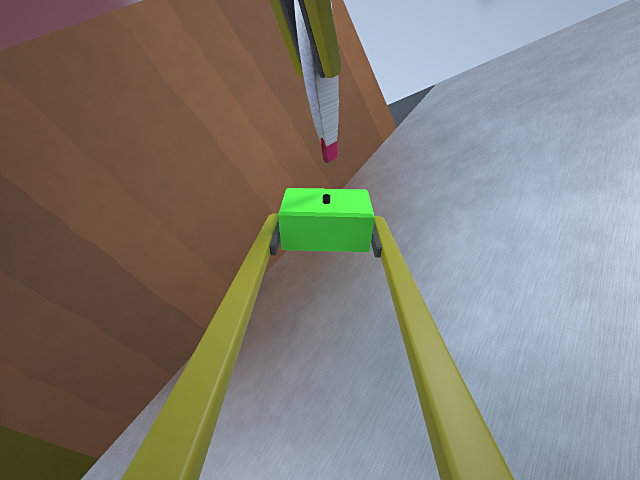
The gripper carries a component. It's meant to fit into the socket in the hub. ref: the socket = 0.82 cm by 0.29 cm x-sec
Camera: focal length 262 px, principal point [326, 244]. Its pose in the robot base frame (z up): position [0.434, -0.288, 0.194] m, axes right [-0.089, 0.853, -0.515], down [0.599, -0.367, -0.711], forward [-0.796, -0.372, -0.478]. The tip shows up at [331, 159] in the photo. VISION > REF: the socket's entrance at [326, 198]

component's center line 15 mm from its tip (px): [326, 115]
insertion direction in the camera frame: [-0.02, 0.80, 0.60]
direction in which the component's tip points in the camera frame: [0.12, 0.77, 0.63]
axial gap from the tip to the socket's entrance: 12.0 mm
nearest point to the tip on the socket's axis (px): [327, 167]
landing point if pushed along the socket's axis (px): [330, 190]
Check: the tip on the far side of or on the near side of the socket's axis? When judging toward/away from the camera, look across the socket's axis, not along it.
far side
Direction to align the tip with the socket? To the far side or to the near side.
near side
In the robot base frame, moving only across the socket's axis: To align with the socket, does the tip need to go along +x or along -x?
+x
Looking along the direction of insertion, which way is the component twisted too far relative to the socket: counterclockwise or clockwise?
clockwise
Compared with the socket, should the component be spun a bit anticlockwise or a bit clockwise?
anticlockwise
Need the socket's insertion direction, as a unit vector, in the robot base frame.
[0.00, -0.53, -0.85]
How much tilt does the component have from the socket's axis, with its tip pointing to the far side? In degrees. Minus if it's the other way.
2
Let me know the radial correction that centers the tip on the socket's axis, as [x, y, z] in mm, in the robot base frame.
[7.6, -0.6, 0.4]
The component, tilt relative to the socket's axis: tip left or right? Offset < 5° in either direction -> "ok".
right
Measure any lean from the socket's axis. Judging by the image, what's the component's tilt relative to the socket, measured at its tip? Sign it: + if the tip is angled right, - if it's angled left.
8°
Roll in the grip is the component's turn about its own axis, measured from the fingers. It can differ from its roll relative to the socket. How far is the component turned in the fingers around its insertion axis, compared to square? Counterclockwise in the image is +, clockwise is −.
12°
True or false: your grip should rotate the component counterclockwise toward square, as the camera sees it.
False
